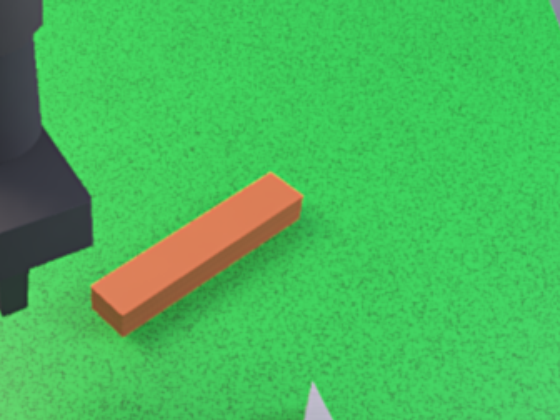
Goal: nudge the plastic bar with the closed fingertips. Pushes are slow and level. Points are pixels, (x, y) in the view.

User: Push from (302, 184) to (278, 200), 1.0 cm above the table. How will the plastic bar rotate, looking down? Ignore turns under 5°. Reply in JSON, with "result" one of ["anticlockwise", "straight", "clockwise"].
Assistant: {"result": "straight"}
